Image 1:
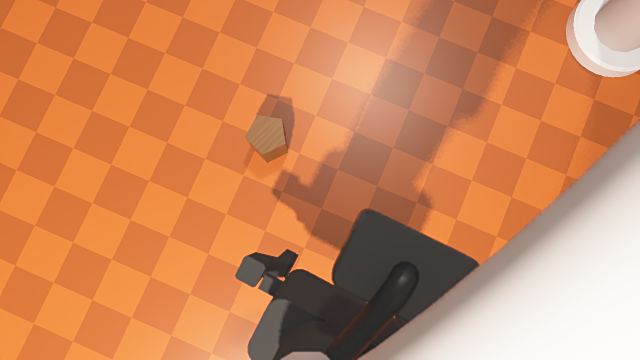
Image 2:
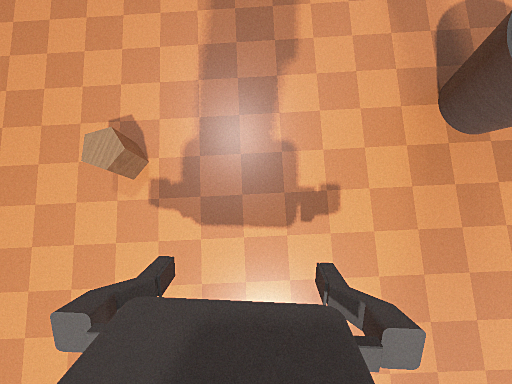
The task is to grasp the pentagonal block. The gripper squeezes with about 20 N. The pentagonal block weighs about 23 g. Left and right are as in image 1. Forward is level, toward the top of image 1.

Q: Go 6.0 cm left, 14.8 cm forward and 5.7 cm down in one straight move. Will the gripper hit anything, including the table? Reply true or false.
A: true
